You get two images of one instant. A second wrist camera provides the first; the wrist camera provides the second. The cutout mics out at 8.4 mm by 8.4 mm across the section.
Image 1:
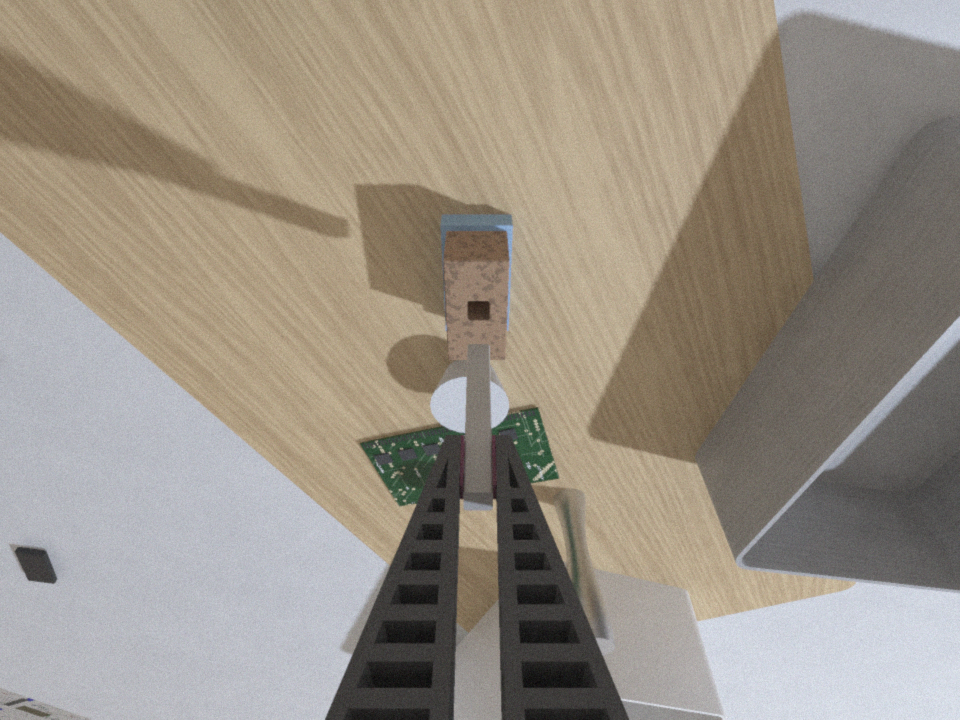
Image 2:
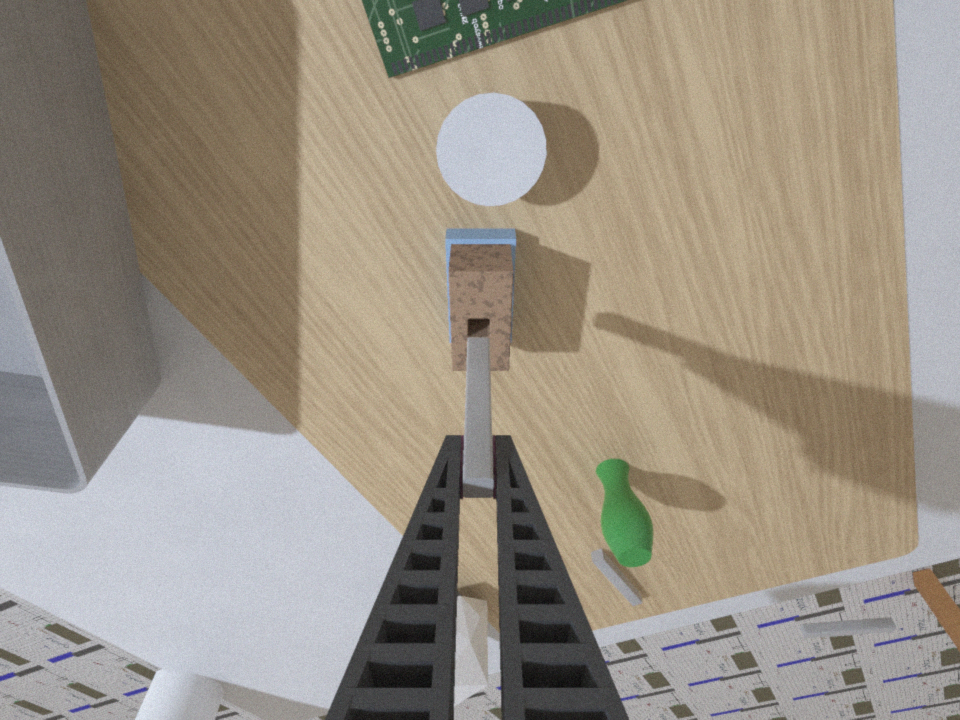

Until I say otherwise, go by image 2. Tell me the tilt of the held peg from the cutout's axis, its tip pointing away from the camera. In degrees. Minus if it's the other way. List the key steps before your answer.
If it were straight, the held peg would be seen about 36° from end-on
It's seen about 36° from end-on
Its back end leans 36 - 36 = 0°
Answer: 0
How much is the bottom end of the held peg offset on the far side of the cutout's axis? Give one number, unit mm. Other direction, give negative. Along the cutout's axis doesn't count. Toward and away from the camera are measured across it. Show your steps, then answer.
Image 2: tip at (478, 346), cutout at (478, 328)
Image 1: tip at (478, 352), cutout at (478, 310)
Let g be the gap along the axis, d the offset away from image 2's camera, and s the offset to the right in image 2
s ≈ -0.1 mm
In image 2 it looks 6.3 mm out along the axis: 0.56 g + 0.83 d = 6.3
In image 1 it looks 14.4 mm out along the axis: 0.57 g - 0.82 d = 14.4
Solving: g = 18.4 mm, d = -4.8 mm
Answer: -4.8
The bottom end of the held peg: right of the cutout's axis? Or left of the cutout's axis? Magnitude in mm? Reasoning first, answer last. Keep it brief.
Tip at (478, 346), cutout at (478, 328)
Gap along the axis ≈ 18.5 mm
Pushed straight in, it lands at (478, 317)
Its miss has a component of 0.3 px left
Scale that way ≈ 2.68 px/mm
Offset = 0.3 / 2.68 = 0.1 mm
Answer: left, 0.1 mm
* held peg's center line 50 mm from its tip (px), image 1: (478, 466)
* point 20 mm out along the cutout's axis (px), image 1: (478, 344)
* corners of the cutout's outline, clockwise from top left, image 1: (466, 301), (490, 301), (489, 320), (467, 320)
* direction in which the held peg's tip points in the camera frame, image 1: [0.00, -0.64, 0.77]
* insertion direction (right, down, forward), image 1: [0.00, -0.64, 0.77]
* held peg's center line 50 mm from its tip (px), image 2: (478, 454)
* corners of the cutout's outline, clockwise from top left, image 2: (467, 318), (490, 318), (490, 337), (467, 337)
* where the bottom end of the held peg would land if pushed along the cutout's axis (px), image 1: (478, 321)
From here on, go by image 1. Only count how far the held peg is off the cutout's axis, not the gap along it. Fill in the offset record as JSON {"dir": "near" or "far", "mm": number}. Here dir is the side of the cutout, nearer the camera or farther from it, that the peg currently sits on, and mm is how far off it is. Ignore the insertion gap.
{"dir": "far", "mm": 4.8}
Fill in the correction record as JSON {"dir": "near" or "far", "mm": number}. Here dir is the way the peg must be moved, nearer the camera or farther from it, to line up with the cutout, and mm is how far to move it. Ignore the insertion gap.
{"dir": "near", "mm": 4.8}
